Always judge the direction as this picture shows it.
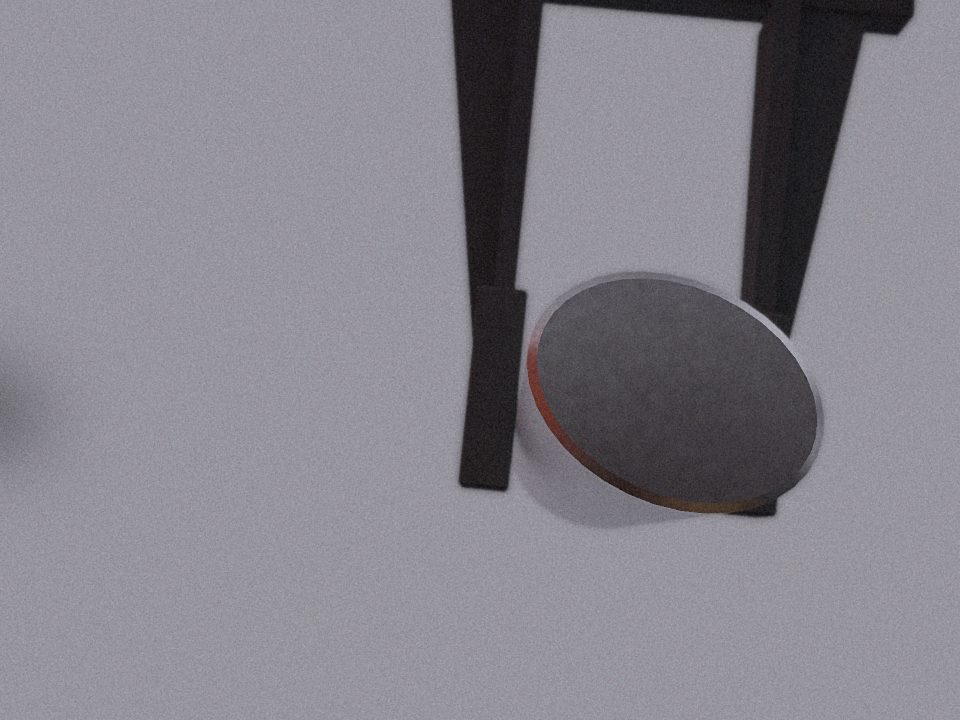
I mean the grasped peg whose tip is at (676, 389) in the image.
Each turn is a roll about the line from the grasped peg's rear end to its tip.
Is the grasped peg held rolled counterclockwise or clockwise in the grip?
clockwise
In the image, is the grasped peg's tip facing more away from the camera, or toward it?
toward
